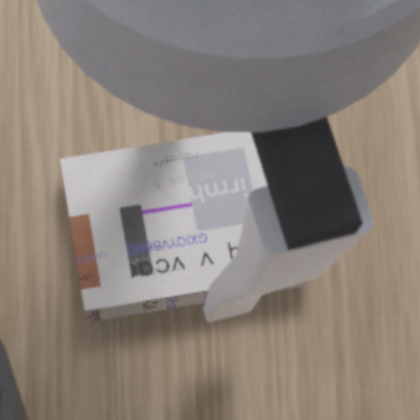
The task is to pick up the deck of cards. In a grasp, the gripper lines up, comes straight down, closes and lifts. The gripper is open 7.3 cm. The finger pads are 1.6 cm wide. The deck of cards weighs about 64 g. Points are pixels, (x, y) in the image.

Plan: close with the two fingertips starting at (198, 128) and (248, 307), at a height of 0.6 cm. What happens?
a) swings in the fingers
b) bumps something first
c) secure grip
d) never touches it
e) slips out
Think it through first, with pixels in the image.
Way in: clear.
The fingers overlap it by 1.0 cm from their tips.
Width at the pads: 5.9 cm
Once gripped, the pads press on it head-on.
Weight: about 64 g
Center of mass: (183, 223), 1.5 cm horizontally from the middle of where it's gripped
The pads can hold that.
Answer: c
